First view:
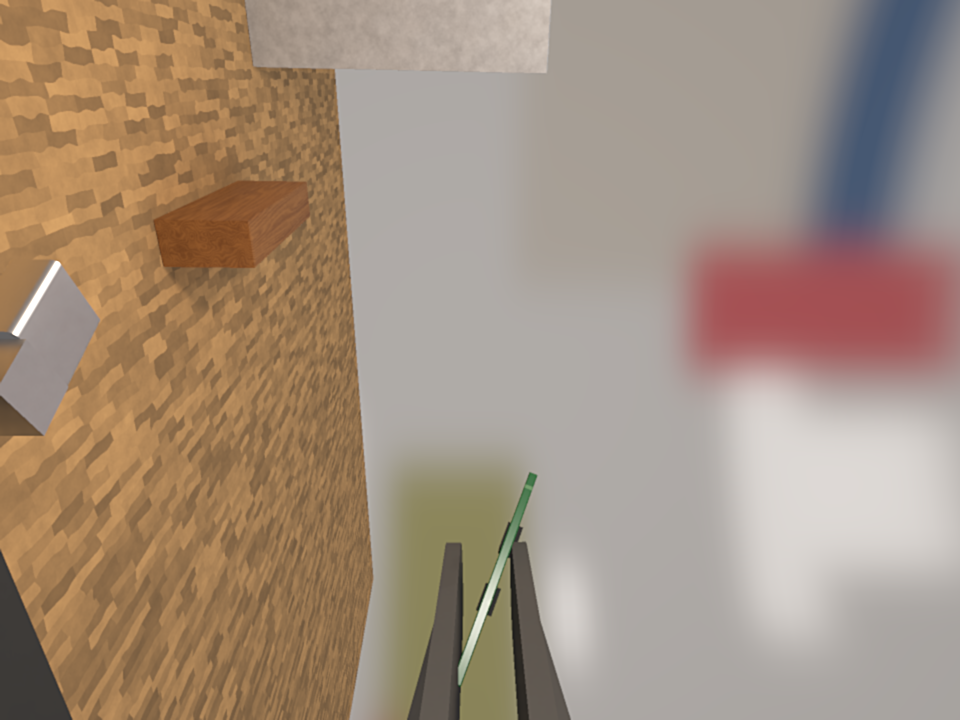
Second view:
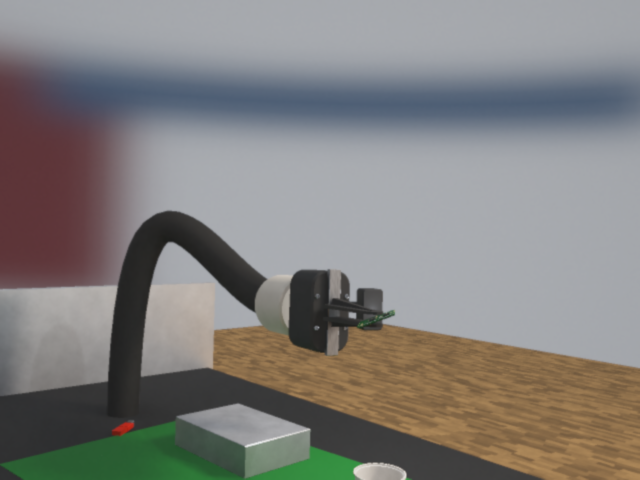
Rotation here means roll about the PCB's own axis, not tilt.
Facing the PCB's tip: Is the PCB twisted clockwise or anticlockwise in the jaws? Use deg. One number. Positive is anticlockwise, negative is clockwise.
22
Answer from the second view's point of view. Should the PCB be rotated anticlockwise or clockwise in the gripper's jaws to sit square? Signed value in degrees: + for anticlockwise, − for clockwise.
-22
